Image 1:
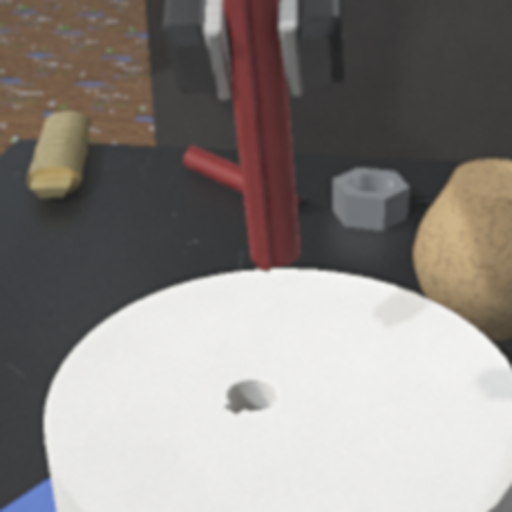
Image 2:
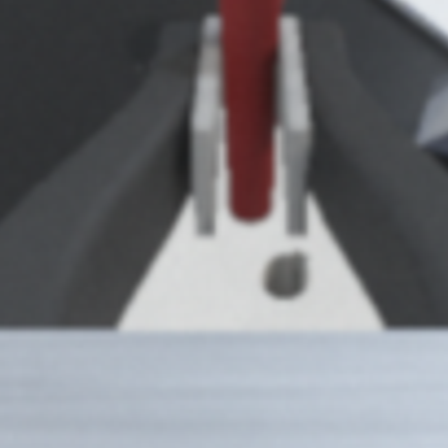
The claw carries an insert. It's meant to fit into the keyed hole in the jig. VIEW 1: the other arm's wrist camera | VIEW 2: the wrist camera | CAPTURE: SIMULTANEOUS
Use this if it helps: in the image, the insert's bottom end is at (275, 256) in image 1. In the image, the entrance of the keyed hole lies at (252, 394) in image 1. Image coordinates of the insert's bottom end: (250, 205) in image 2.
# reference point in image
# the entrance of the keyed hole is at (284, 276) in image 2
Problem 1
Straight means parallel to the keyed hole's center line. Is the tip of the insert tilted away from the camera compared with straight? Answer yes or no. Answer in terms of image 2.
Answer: no
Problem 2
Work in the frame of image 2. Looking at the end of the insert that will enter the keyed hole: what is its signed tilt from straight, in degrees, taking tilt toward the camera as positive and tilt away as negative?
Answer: 3.9°
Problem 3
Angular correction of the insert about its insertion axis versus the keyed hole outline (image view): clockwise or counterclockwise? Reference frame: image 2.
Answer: clockwise
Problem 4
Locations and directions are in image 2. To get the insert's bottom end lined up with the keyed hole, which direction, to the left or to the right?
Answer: right
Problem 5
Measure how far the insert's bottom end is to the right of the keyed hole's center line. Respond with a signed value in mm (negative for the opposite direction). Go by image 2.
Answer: -4.5
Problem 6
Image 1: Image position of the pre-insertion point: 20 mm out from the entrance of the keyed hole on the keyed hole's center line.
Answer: (250, 304)
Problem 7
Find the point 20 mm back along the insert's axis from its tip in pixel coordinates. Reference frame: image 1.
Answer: (265, 152)
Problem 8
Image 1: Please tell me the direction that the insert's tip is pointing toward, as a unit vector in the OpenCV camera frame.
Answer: [0.08, 0.84, 0.53]
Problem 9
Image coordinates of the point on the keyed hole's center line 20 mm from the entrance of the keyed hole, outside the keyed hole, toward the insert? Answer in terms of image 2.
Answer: (279, 232)
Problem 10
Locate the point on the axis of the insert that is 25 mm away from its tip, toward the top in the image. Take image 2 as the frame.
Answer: (250, 120)
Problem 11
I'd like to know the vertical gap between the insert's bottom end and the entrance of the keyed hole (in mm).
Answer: 30.2 mm
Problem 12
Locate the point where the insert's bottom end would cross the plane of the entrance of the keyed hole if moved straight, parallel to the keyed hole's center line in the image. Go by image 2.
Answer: (261, 275)
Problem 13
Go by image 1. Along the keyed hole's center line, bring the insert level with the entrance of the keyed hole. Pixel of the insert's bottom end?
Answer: (276, 396)
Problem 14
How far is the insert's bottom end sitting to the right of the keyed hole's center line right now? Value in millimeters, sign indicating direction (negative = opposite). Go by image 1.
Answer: 4.5
